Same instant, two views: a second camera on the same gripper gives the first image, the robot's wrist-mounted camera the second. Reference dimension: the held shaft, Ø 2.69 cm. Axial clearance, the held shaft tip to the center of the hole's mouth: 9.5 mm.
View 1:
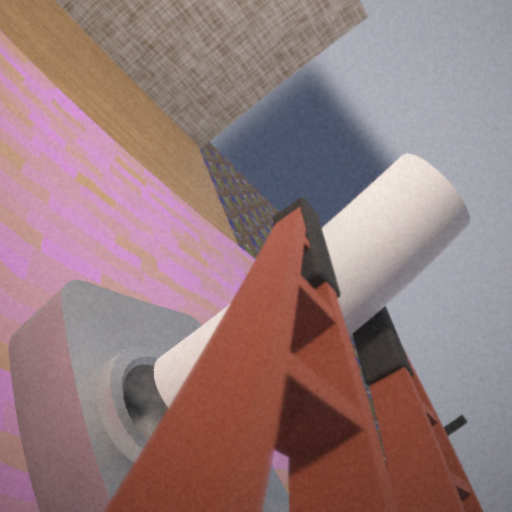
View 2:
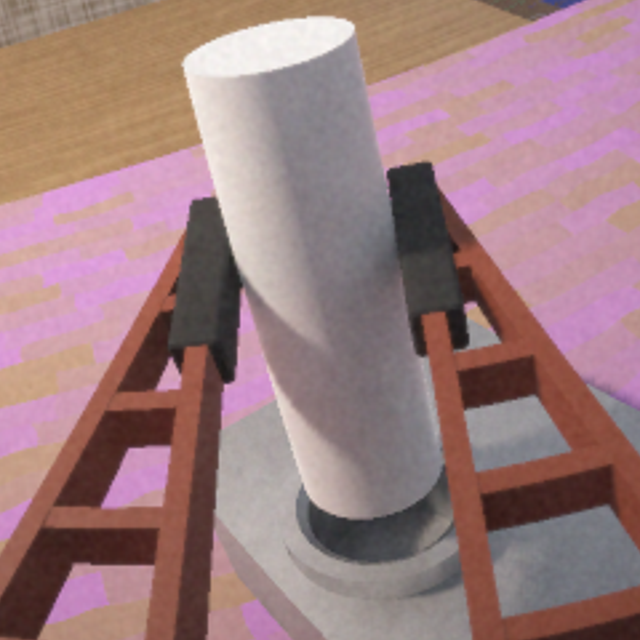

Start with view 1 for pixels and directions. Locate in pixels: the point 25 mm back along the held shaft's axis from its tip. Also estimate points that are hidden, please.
(252, 348)

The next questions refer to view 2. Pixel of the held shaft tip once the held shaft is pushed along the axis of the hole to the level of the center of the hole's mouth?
(380, 496)

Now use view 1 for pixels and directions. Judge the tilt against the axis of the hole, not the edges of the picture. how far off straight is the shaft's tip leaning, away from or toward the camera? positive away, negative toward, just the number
-4°

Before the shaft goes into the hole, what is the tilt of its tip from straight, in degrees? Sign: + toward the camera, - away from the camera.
+4°

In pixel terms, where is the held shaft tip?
(188, 392)

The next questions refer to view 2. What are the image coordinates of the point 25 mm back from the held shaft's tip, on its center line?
(349, 378)

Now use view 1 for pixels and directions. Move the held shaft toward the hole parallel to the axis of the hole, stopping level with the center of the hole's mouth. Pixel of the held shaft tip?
(166, 404)

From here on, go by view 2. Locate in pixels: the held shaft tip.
(372, 469)

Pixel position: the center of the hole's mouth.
(381, 497)

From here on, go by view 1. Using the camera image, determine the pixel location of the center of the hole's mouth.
(167, 405)

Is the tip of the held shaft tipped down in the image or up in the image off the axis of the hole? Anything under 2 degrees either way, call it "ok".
Down

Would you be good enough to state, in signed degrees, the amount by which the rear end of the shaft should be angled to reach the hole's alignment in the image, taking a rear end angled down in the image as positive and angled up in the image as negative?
+4°

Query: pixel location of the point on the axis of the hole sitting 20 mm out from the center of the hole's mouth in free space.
(214, 378)

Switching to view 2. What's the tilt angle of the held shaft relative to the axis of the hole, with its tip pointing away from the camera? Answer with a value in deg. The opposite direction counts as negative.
-6

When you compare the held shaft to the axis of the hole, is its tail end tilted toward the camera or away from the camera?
Away
